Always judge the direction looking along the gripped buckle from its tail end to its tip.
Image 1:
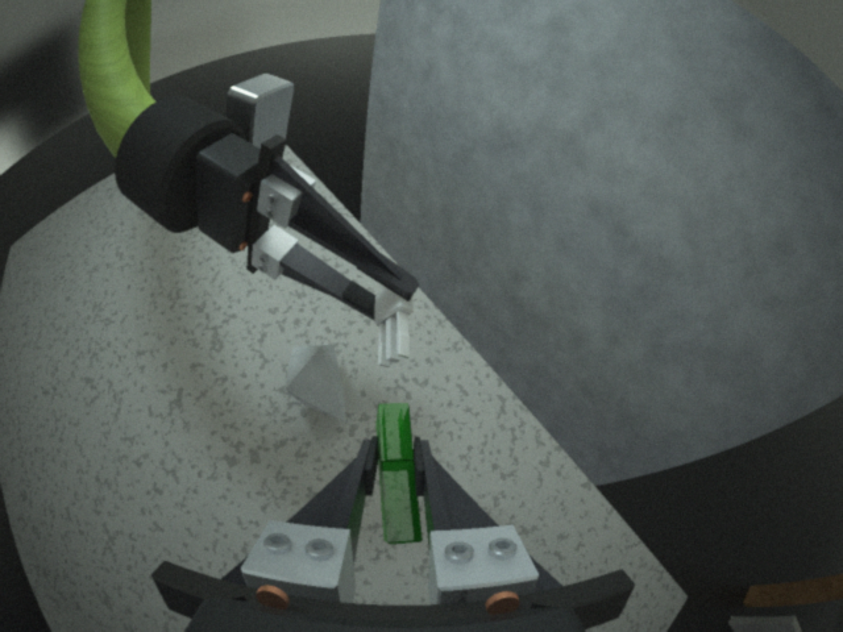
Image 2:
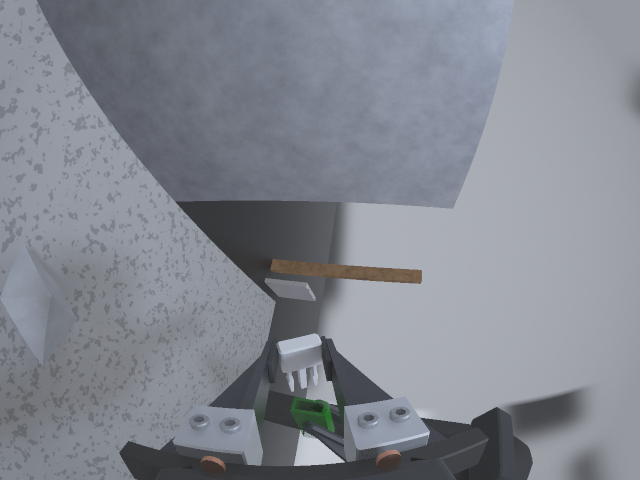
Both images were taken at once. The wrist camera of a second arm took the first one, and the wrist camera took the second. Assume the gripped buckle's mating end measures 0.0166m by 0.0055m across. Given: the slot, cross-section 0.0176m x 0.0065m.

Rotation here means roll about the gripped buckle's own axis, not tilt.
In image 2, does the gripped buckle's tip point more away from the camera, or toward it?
away

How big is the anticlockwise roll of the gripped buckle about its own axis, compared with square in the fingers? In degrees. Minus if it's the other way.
15

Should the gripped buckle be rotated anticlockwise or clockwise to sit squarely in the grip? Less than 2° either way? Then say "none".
clockwise
